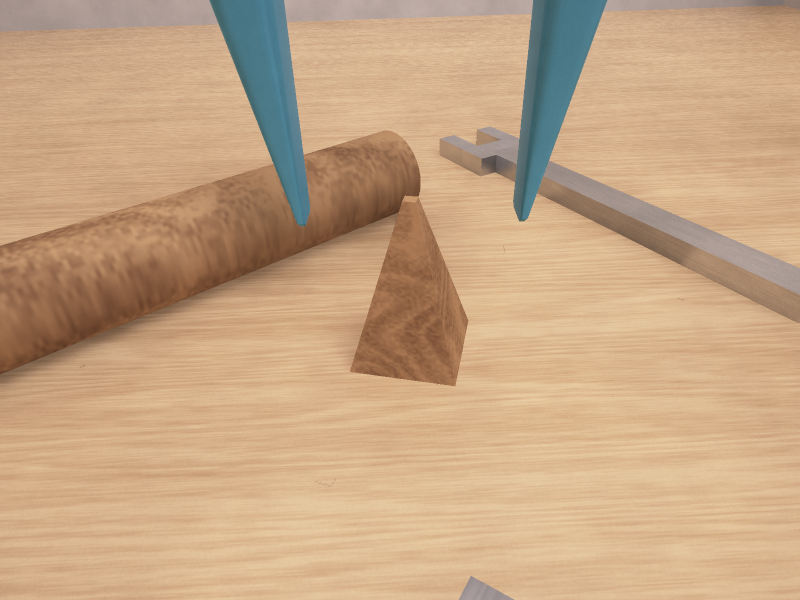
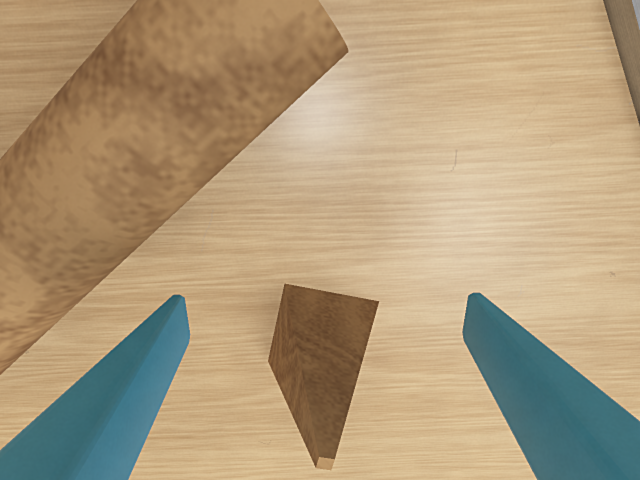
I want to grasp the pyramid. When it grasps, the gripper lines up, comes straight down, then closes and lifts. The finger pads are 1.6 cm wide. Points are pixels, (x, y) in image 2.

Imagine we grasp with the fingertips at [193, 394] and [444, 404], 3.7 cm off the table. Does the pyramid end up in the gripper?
Yes.
